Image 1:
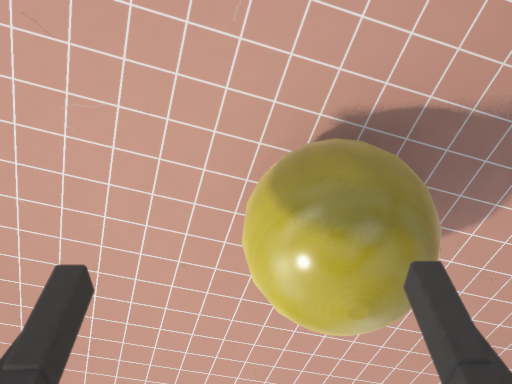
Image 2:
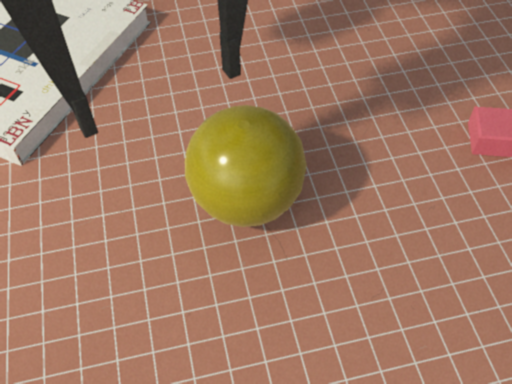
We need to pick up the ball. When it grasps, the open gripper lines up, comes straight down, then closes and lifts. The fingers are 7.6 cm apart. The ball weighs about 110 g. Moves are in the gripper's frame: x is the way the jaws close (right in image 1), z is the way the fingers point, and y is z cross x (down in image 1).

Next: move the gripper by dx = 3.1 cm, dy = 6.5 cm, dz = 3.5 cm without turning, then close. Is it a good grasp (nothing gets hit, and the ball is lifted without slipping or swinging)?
No

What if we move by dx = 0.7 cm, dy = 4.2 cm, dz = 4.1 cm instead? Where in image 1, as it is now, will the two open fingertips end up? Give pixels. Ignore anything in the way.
(168, 272) and (367, 270)

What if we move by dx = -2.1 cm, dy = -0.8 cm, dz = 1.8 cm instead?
(24, 206) and (311, 204)
